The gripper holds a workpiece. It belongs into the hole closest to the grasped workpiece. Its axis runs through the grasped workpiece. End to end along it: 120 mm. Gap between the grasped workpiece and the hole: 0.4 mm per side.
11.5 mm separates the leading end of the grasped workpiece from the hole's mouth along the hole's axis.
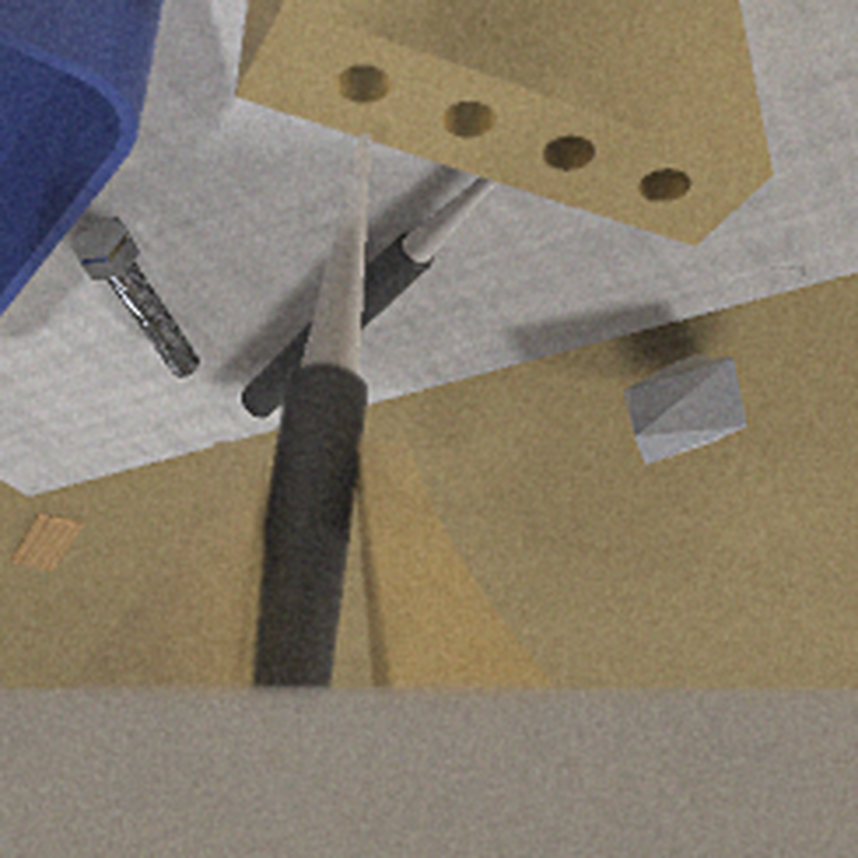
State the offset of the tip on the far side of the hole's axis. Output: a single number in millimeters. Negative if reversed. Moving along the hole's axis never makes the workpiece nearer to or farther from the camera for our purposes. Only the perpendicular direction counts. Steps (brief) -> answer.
Tip at (365, 135), hole at (363, 84)
Gap along the axis ≈ 11.5 mm
Pushed straight in, it lands at (368, 76)
Its miss has a component of 7.7 px toward the camera
Scale that way ≈ 4.92 px/mm
Offset = 7.7 / 4.92 = 1.6 mm
=> -1.6
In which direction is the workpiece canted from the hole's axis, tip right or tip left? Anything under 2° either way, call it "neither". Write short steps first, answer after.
Tip at (365, 135)
50 mm back along its center line: (317, 454)
If it were straight, that would be at (348, 454)
The difference has a component of 31.3 px left
At about 8.61 px/mm, that's 31.3 / 8.61 = 3.6 mm
Its rear end leans asin(3.6 / 50) = 4° that way, so its tip points right
=> right
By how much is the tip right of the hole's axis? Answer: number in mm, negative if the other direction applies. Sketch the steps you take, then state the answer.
Tip at (365, 135), hole at (363, 84)
Gap along the axis ≈ 11.5 mm
Pushed straight in, it lands at (368, 76)
Its miss has a component of 4.3 px right
Scale that way ≈ 6.92 px/mm
Offset = 4.3 / 6.92 = 0.6 mm
=> 0.6
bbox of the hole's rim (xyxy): [336, 64, 391, 103]
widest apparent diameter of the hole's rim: 55 px
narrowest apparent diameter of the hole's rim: 39 px
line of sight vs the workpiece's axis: 48°
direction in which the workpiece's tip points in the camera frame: [0.14, -0.79, 0.59]
